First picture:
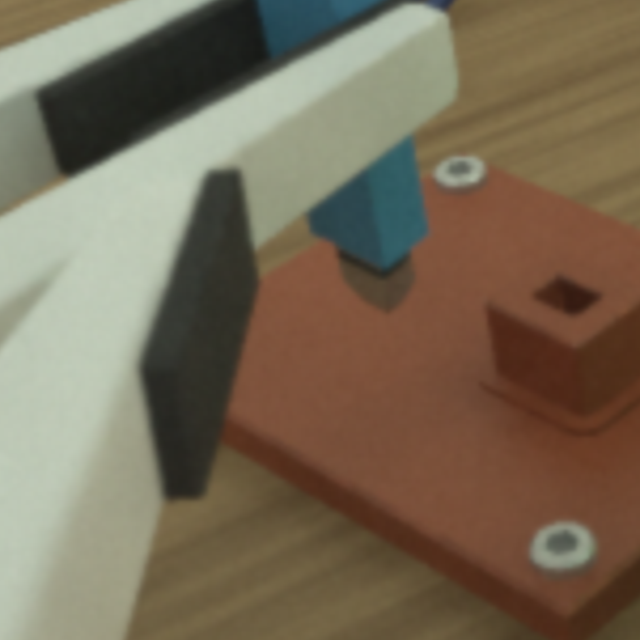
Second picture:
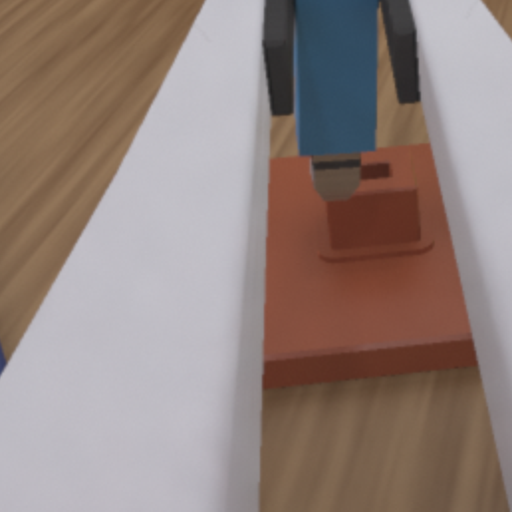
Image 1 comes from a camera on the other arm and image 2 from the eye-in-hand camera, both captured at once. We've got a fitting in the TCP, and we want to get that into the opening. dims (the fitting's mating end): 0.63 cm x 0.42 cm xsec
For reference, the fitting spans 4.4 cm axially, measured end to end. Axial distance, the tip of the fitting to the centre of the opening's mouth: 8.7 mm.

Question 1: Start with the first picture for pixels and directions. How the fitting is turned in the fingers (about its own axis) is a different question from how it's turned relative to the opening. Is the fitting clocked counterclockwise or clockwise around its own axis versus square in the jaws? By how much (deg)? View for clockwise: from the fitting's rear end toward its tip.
Counterclockwise, 4.0 degrees
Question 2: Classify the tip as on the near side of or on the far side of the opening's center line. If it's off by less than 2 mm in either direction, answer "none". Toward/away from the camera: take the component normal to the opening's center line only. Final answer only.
Near side
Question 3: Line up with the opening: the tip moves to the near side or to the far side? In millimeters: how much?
Far side, 8 mm
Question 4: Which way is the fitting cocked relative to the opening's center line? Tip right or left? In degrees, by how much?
Left, 0.4 degrees
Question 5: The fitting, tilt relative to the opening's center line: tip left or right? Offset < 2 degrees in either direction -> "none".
none
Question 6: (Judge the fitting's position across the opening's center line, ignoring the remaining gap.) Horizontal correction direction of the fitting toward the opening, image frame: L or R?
R
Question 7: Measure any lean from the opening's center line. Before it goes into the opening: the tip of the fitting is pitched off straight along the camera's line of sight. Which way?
Away from the lens
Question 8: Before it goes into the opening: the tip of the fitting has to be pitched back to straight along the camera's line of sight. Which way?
Toward the lens
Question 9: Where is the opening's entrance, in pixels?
(566, 294)
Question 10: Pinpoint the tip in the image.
(383, 301)
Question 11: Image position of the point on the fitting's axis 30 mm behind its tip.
(333, 51)
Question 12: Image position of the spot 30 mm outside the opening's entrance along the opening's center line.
(532, 46)
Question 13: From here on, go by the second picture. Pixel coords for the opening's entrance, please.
(369, 170)
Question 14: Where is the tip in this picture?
(335, 195)
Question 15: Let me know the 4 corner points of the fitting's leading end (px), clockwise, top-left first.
(322, 191), (347, 189), (349, 199), (323, 201)
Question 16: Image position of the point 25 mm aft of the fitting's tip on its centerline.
(334, 30)
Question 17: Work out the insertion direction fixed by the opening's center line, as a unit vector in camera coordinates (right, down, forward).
[0.06, 0.91, 0.42]
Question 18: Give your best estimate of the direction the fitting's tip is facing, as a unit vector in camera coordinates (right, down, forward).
[-0.02, 0.89, 0.46]
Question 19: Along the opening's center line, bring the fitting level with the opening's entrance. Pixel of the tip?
(340, 248)
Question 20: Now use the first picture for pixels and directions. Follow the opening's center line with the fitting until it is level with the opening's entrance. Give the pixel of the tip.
(397, 370)
